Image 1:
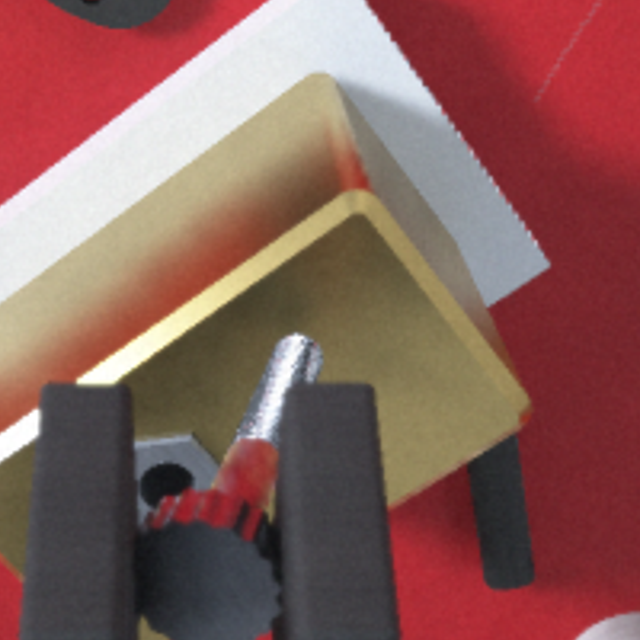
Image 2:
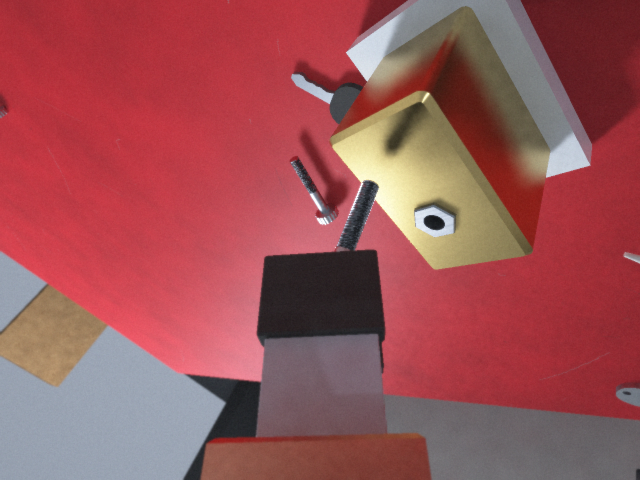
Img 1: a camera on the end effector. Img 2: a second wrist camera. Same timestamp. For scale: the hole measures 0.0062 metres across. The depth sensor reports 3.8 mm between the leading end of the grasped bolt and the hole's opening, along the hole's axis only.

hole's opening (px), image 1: [167, 487]
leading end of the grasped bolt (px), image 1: [299, 356]
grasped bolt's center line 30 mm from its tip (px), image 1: [227, 523]
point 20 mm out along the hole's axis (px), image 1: [164, 603]
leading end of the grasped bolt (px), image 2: [370, 184]
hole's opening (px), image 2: [434, 222]
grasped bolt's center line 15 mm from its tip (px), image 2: [351, 232]
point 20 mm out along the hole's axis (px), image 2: [413, 277]
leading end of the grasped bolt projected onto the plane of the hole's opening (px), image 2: [375, 175]
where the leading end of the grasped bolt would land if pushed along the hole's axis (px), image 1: [296, 339]
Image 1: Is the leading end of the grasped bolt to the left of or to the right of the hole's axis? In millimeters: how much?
right, 14.0 mm
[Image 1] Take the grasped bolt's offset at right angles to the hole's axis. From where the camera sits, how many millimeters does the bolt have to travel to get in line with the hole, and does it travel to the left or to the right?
14.0 mm, to the left
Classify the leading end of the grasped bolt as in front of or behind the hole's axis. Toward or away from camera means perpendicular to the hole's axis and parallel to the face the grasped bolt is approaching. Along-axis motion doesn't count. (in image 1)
in front
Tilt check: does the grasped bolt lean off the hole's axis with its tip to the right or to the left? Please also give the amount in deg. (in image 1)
right, 15°
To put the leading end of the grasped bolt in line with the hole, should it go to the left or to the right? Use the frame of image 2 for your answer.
right
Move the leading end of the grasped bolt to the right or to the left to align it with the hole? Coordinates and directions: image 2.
right
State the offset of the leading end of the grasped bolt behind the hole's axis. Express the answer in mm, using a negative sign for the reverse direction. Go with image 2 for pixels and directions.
-8.7
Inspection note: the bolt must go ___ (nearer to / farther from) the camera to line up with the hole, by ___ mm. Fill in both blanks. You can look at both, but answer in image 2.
Farther from, 8.7 mm
